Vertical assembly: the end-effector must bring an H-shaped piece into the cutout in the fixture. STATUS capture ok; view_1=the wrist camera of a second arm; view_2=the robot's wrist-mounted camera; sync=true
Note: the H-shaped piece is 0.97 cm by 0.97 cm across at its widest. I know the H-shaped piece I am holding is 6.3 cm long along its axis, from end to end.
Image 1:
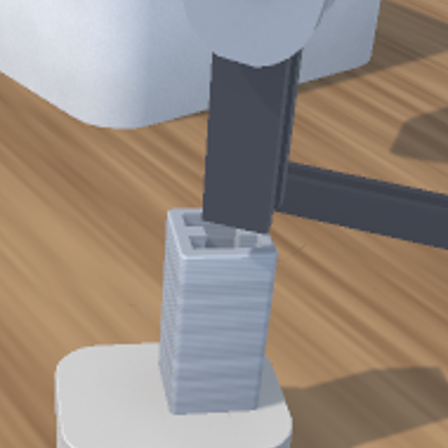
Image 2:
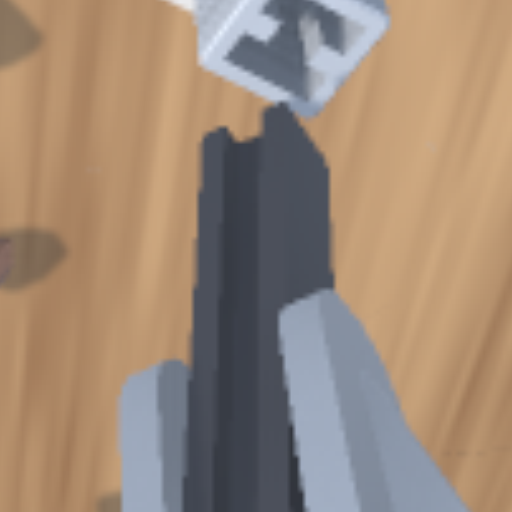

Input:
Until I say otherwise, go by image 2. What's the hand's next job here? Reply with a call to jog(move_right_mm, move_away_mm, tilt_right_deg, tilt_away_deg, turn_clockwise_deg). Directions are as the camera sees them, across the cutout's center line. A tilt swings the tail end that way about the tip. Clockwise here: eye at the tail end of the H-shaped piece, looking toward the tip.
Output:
jog(4.7, -6.8, 5, -3, -27)
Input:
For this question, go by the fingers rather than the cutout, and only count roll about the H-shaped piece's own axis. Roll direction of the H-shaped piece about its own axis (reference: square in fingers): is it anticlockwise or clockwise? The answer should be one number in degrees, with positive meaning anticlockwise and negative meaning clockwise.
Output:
0.0
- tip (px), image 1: [243, 210]
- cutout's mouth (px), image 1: [221, 230]
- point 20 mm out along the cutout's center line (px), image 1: [232, 109]
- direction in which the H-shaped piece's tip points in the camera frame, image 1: [-0.04, 0.74, 0.67]
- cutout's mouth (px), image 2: [294, 44]
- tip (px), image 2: [265, 147]
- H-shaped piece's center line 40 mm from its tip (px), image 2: [264, 459]
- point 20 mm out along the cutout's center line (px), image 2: [315, 159]
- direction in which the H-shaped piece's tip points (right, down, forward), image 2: [0.08, -0.68, 0.73]
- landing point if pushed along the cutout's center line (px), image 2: [259, 103]
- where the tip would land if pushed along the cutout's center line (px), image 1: [238, 257]
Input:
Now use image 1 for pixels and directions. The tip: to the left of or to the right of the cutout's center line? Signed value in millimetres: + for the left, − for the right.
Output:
-3.0
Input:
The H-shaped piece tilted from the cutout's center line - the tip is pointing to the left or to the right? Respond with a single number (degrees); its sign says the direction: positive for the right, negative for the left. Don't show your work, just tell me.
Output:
+0.6
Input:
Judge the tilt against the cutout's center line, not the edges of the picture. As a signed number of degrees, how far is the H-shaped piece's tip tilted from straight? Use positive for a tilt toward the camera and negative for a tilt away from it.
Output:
-5.9°
